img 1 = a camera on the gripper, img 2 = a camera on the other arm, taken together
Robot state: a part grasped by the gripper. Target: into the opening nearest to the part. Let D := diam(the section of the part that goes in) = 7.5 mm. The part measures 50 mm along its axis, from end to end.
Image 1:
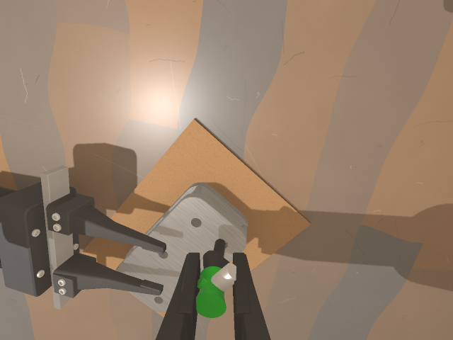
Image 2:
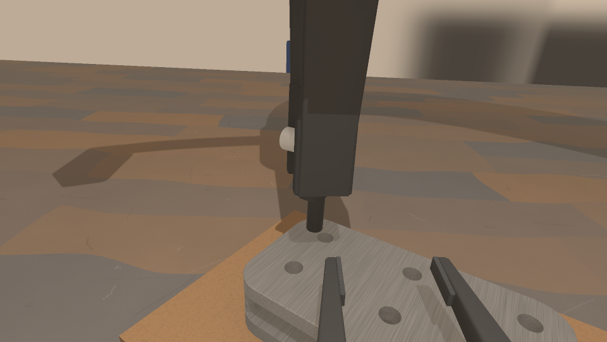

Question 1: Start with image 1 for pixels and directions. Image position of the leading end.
x=220, y=243
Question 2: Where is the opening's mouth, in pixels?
x=222, y=244
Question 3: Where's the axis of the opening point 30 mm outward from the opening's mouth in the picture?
x=216, y=275
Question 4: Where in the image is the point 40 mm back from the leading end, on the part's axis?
x=212, y=290
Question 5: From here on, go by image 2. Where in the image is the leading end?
x=314, y=228
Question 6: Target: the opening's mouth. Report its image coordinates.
x=325, y=237
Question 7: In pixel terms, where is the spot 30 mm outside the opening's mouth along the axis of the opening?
x=329, y=179
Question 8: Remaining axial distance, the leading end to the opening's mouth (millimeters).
6.0 mm
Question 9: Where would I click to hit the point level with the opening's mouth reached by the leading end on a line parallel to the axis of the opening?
x=313, y=239
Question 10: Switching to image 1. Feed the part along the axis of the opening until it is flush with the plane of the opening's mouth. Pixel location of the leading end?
x=221, y=237
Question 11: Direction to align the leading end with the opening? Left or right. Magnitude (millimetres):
right, 1.8 mm
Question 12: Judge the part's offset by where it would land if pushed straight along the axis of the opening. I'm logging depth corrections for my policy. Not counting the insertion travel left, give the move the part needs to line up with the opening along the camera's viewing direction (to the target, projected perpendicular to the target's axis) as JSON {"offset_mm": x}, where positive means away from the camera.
{"offset_mm": 5.4}
